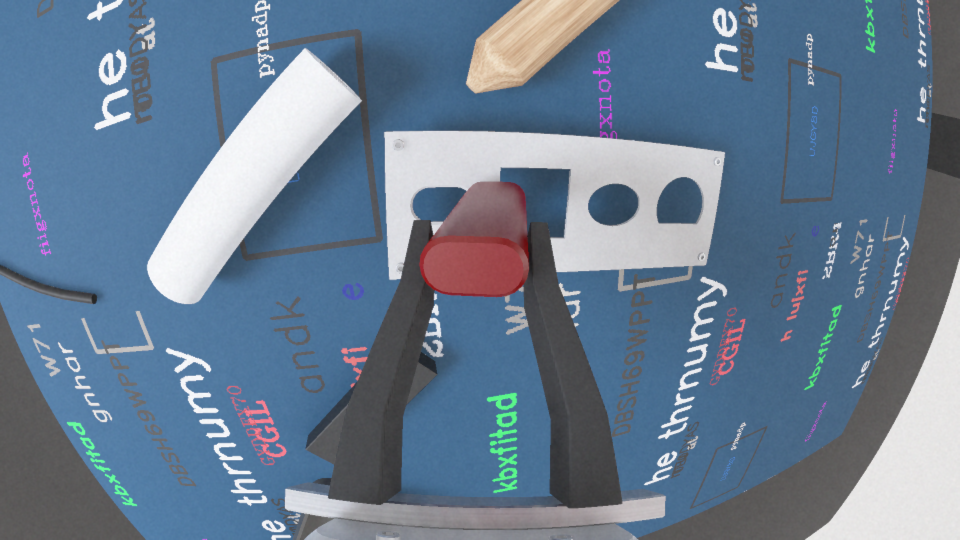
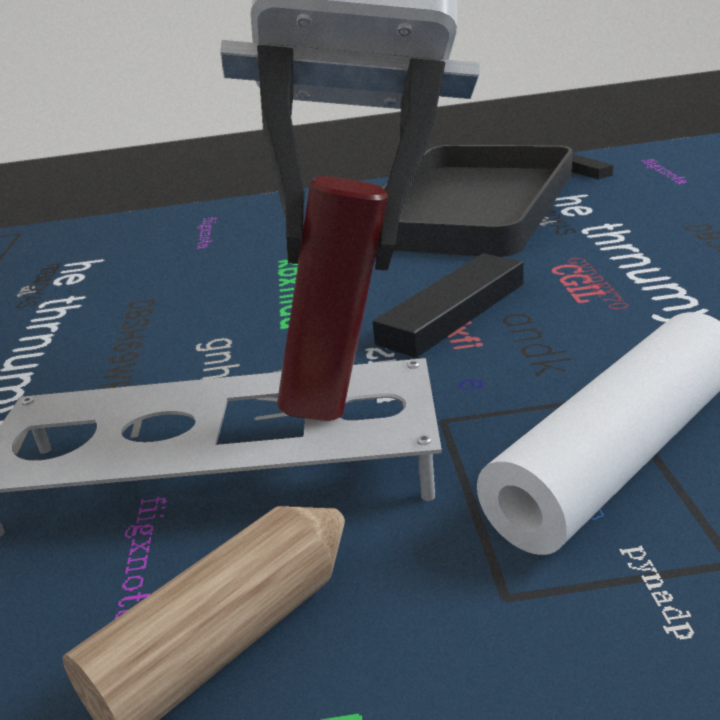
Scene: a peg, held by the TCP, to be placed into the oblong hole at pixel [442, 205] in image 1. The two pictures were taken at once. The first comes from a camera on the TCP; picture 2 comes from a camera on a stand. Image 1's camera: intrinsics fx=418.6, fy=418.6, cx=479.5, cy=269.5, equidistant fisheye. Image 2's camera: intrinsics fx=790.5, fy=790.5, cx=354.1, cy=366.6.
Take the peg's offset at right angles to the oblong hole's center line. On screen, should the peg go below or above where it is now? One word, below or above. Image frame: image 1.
below
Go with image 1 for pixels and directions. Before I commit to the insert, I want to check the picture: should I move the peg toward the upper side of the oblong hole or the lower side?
Move it toward the lower side in the picture.
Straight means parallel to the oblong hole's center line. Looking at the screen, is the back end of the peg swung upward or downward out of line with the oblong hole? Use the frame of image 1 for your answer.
upward
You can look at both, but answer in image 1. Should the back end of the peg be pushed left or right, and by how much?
Right, 16°
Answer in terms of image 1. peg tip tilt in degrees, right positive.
16
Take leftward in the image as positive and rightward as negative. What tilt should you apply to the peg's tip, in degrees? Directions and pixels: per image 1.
16°
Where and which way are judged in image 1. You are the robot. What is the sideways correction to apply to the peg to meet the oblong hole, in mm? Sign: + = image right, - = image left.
-22.3 mm
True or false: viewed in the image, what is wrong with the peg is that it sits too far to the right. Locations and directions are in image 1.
True
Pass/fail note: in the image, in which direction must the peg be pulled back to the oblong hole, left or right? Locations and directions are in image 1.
Left
